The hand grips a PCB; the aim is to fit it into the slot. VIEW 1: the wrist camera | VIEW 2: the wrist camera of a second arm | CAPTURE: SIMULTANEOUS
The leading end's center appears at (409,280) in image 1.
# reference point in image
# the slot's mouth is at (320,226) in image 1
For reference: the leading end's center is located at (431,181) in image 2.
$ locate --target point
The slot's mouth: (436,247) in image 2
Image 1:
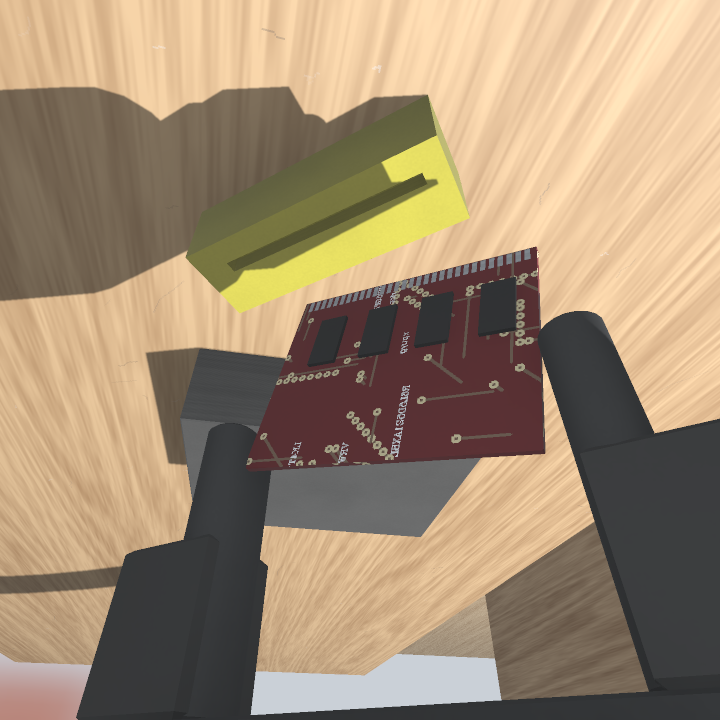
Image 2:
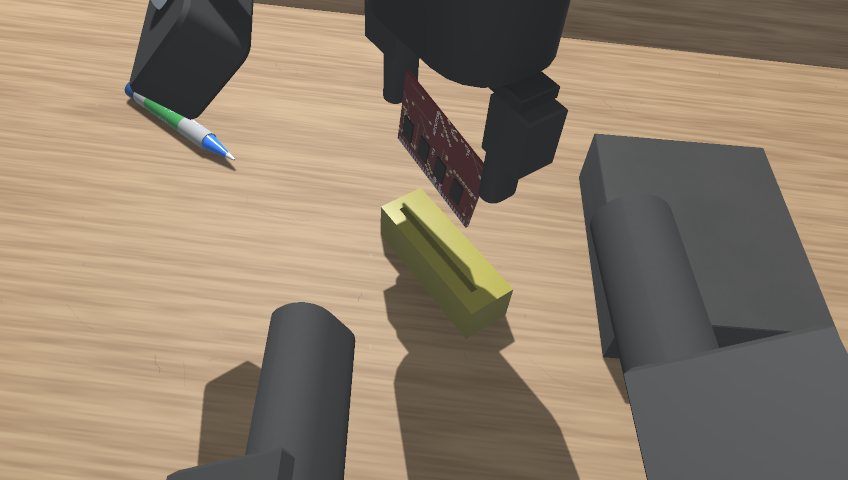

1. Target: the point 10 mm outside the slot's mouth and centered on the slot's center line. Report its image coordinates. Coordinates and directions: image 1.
(318,247)
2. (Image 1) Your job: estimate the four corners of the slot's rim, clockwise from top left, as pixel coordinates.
(226,263), (422,172), (427,184), (234,271)
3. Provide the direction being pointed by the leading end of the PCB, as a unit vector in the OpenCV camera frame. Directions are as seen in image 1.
[0.20, -0.76, 0.62]
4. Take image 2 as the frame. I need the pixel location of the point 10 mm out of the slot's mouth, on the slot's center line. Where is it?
(438,235)
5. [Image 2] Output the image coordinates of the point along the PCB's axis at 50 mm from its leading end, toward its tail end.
(445,121)
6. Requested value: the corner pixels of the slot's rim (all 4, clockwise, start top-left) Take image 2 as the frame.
(399,209), (404,206), (477,289), (471,292)
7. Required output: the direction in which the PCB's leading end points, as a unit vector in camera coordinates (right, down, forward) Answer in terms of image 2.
[-0.12, 0.46, 0.88]
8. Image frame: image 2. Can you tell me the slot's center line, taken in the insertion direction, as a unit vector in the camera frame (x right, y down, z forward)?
[-0.06, 0.63, 0.78]
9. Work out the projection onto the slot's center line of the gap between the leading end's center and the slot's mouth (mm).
24.8 mm
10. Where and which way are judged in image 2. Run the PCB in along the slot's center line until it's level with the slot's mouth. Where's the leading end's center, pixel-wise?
(428,212)
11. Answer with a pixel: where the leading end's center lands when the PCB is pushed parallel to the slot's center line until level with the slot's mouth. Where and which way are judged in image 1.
(403,223)
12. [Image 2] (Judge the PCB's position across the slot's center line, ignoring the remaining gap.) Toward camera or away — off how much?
23.2 mm away from the camera.
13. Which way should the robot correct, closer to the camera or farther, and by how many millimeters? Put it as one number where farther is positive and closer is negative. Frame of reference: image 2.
-23.2 mm
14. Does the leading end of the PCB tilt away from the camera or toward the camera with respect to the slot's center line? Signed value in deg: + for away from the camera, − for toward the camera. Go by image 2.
11
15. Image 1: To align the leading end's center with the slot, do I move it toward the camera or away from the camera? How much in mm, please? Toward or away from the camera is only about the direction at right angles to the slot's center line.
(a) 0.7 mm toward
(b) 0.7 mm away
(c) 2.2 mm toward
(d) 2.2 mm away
b
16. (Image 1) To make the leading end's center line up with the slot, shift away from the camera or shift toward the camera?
away
